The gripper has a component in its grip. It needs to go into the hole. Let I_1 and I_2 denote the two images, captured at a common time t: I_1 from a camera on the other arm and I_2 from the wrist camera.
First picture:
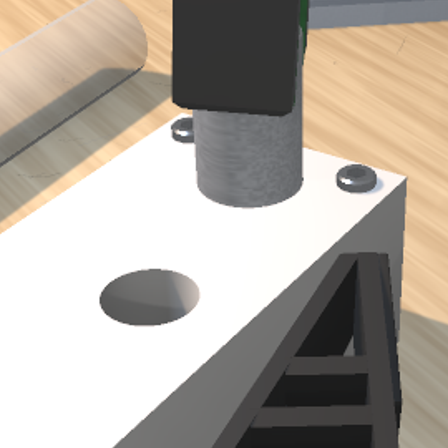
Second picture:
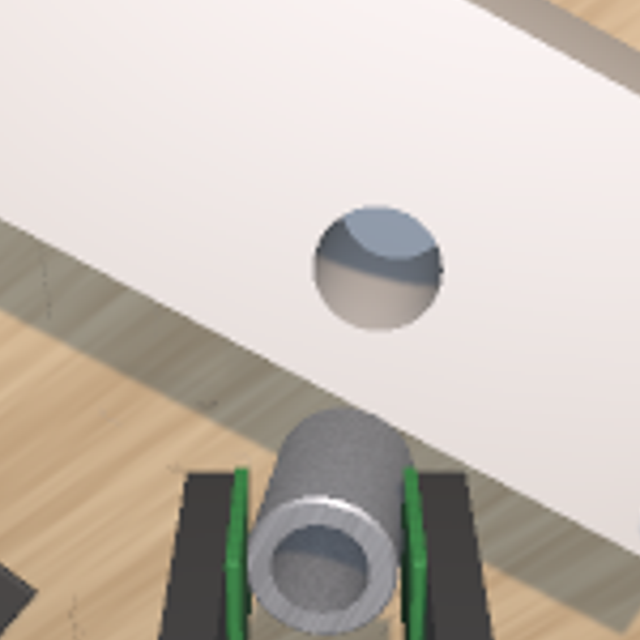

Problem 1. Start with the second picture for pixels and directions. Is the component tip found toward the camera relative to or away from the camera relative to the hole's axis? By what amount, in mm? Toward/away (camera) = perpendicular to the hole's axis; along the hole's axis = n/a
Away, 13.5 mm
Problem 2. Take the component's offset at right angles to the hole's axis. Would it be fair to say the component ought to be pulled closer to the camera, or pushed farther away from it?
pulled
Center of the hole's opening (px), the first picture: (149, 296)
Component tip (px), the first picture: (250, 180)
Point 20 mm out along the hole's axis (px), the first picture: (136, 158)
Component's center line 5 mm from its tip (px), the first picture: (248, 143)
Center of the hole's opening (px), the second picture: (377, 269)
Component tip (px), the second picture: (345, 471)
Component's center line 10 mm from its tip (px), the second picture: (333, 519)
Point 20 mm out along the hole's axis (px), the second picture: (357, 338)
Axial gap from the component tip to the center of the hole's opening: 18.1 mm
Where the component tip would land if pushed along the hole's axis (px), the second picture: (364, 396)
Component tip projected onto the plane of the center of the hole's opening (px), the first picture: (254, 305)
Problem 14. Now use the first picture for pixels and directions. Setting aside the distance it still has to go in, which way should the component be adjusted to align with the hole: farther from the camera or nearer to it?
Farther
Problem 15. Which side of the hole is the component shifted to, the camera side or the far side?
The camera side, 3.4 mm.
